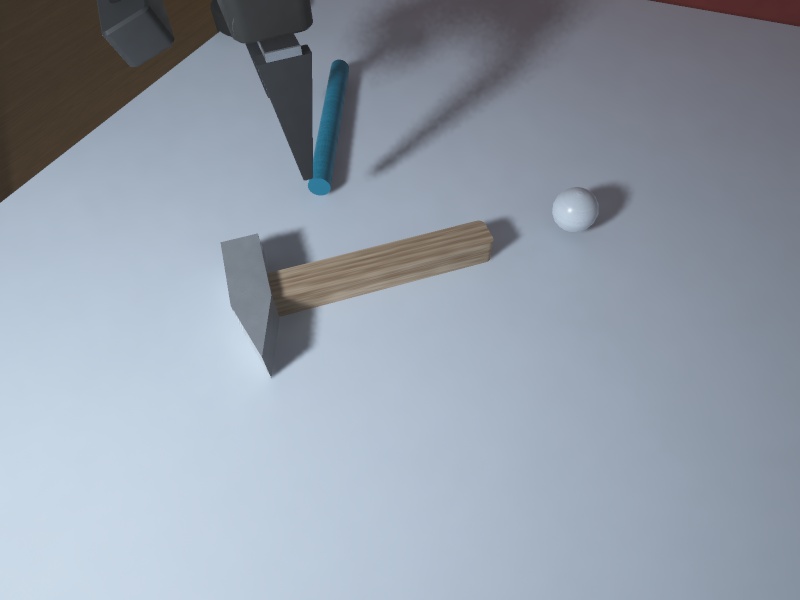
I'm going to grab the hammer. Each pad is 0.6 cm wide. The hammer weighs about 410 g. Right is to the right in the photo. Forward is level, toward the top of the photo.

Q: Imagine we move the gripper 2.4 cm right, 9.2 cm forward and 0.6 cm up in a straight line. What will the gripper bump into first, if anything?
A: Nothing
